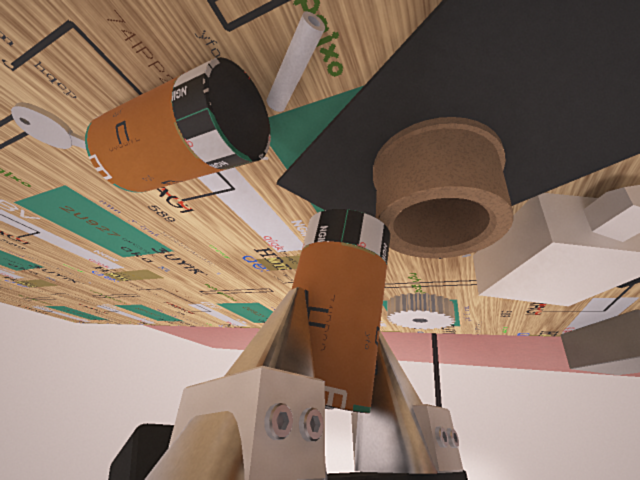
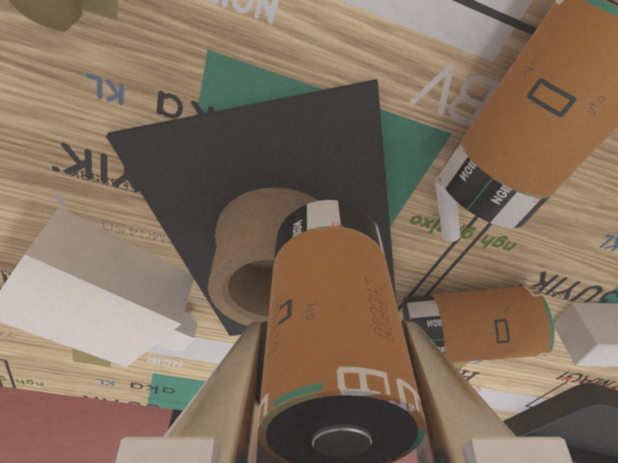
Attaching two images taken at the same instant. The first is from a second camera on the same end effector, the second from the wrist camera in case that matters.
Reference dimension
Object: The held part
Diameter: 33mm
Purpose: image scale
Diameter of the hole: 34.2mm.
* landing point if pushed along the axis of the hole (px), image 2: x=327, y=239
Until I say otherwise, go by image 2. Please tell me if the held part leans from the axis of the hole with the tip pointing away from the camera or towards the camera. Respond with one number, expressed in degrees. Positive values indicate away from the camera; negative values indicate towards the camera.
6
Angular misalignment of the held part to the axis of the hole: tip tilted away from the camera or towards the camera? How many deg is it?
away, 6°
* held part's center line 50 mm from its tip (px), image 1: x=323, y=363
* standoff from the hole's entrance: 1.7 mm
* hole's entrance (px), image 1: x=439, y=229
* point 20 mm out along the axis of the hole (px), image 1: x=443, y=277
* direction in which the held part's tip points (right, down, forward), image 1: [0.21, -0.88, 0.43]
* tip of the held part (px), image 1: x=348, y=231
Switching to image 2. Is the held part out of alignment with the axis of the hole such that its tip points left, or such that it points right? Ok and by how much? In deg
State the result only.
0°
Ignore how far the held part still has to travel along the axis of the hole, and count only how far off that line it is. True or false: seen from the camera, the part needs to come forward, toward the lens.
False
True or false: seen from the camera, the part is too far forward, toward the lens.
True
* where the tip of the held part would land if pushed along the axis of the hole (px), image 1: x=349, y=227
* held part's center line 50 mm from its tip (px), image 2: x=337, y=386
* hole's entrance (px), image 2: x=273, y=294
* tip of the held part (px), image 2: x=327, y=243
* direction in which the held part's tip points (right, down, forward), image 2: [-0.01, -0.60, 0.80]
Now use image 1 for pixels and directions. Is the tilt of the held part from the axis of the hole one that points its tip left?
no
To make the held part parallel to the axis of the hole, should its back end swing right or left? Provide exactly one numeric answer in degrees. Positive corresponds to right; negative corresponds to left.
5
